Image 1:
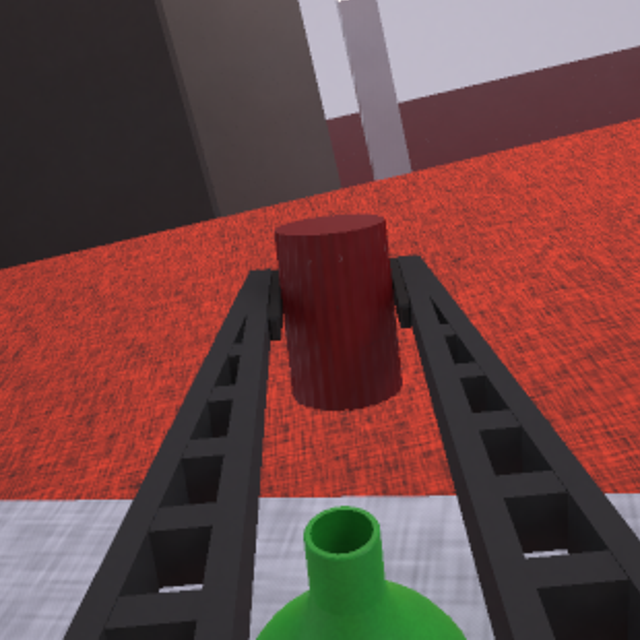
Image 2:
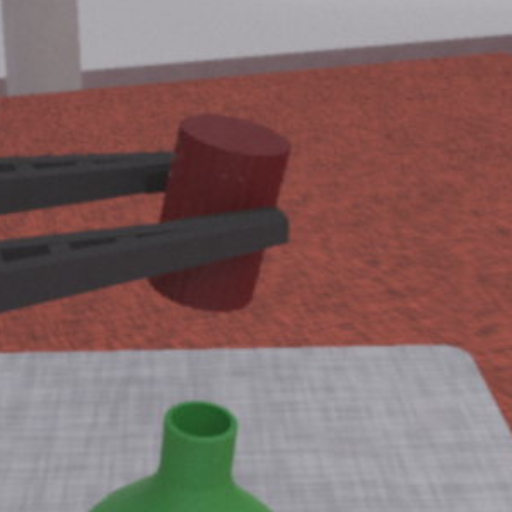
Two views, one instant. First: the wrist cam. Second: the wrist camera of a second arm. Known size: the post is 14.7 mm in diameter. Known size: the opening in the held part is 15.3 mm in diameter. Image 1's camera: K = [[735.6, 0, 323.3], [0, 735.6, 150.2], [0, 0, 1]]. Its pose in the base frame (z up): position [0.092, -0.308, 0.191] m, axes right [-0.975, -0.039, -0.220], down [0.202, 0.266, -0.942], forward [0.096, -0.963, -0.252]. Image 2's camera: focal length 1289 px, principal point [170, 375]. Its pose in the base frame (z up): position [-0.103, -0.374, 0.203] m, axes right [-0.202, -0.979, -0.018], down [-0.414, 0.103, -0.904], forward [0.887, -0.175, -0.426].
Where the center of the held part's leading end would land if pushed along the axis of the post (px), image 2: [184, 432]
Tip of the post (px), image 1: [341, 530]
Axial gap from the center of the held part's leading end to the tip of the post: 3.2 cm
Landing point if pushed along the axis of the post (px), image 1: [363, 545]
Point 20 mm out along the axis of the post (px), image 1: [331, 435]
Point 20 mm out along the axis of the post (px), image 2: [211, 331]

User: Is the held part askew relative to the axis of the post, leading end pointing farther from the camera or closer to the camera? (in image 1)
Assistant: Closer

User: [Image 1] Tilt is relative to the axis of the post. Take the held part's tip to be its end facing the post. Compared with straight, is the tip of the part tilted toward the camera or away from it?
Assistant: The tip is tilted 7° toward the camera.
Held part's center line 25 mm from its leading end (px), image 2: [230, 157]

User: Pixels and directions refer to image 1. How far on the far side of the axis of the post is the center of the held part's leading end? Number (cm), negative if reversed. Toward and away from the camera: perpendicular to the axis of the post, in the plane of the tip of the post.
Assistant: -0.5
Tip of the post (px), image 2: [201, 419]
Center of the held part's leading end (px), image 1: [347, 387]
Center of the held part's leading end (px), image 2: [199, 287]

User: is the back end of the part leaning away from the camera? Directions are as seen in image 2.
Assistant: yes

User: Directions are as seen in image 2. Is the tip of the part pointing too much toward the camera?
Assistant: Yes
